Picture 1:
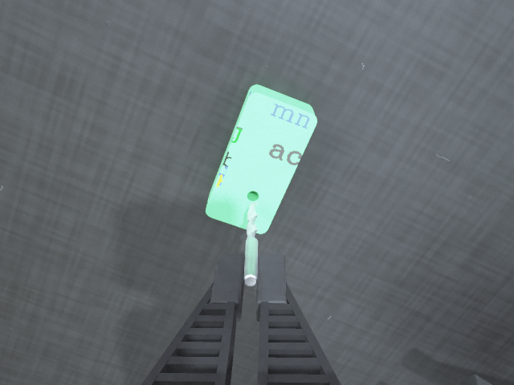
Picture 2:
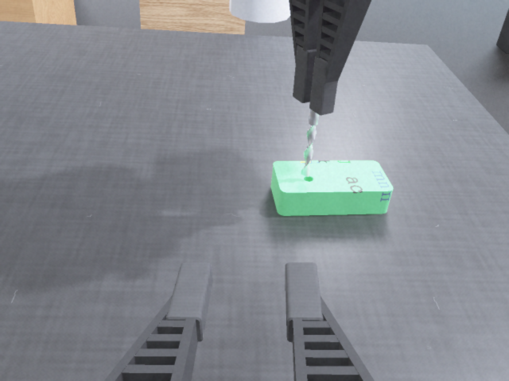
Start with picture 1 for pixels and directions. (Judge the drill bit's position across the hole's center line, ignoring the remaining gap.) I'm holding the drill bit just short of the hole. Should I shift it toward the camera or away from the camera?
I should shift it toward the camera.
